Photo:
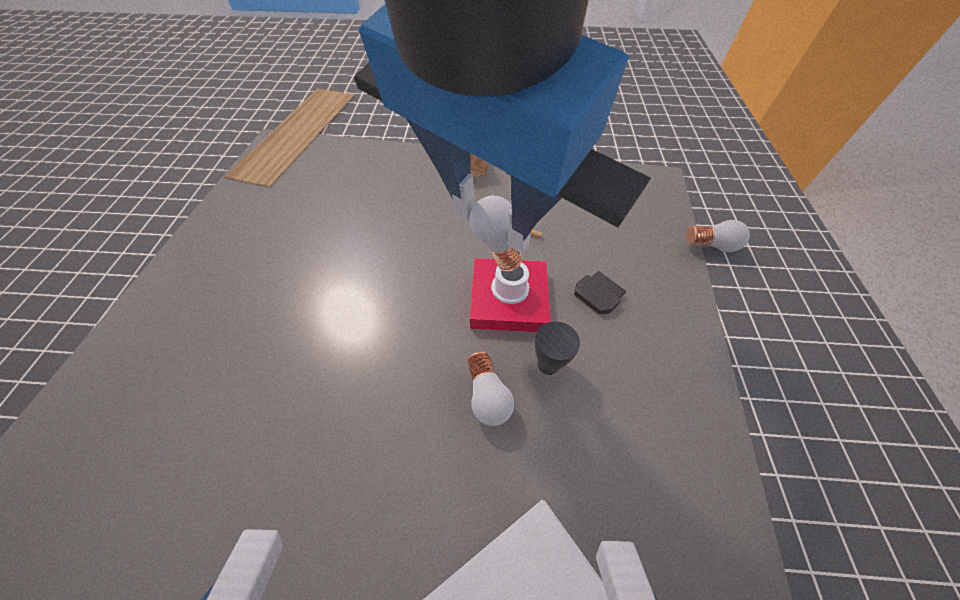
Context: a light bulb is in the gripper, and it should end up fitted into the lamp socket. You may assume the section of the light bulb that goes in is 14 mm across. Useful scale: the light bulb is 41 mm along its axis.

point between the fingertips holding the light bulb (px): (491, 228)
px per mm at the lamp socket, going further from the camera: 1.2
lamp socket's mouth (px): (512, 272)
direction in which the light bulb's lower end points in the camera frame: [0.37, 0.69, 0.62]
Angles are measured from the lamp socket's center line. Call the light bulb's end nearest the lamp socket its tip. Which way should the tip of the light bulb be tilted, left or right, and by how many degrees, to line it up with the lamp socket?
Left, 23 degrees
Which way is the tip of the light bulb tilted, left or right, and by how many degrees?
Right, 23 degrees
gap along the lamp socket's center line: 26 mm
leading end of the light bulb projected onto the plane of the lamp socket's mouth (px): (507, 291)
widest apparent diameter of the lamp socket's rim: 23 px
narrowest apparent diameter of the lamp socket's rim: 18 px
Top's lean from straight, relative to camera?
9° away from the camera.
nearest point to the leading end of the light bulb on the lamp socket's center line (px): (516, 243)
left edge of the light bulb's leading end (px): (499, 266)
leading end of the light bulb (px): (510, 263)
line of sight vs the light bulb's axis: 54°
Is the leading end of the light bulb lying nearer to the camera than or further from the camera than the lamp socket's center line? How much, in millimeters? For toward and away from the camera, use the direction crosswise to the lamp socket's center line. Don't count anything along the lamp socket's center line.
nearer, 16 mm
